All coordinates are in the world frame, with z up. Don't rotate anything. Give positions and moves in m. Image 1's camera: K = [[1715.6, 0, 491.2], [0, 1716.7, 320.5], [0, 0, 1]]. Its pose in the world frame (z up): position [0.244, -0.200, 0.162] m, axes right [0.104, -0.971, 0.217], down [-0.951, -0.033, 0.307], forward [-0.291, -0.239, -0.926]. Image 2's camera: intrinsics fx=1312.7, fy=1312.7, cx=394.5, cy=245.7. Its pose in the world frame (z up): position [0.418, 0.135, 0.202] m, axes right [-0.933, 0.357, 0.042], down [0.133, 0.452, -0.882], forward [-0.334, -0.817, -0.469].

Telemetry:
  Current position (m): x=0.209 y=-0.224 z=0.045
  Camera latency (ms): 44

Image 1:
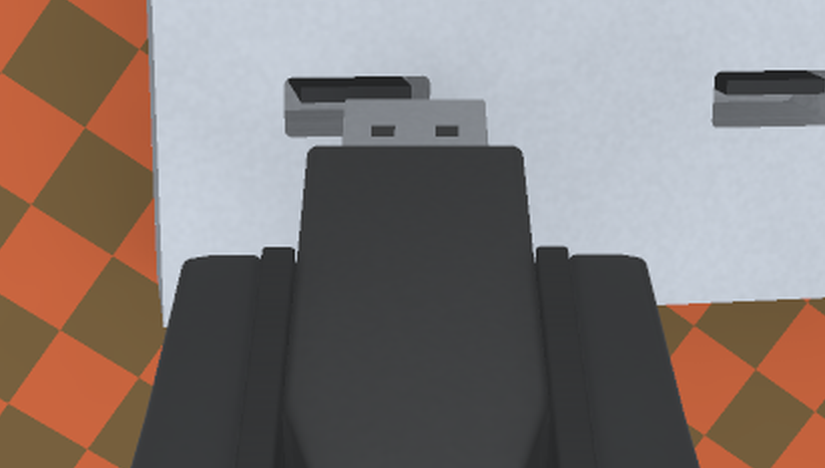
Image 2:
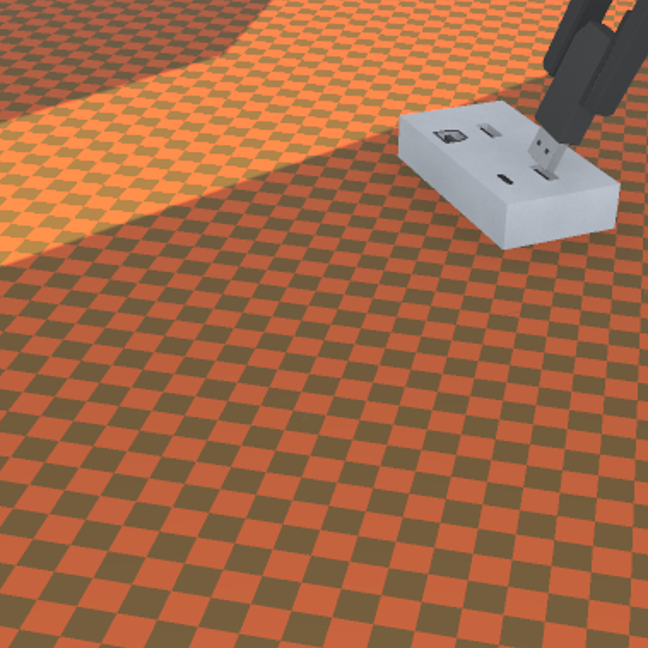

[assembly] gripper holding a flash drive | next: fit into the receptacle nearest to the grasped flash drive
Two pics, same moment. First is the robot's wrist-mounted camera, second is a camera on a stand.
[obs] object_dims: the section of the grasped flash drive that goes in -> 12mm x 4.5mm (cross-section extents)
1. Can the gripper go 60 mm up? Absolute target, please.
x=0.209 y=-0.224 z=0.105

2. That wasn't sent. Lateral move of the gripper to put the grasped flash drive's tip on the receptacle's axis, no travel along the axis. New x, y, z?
x=0.210 y=-0.219 z=0.045
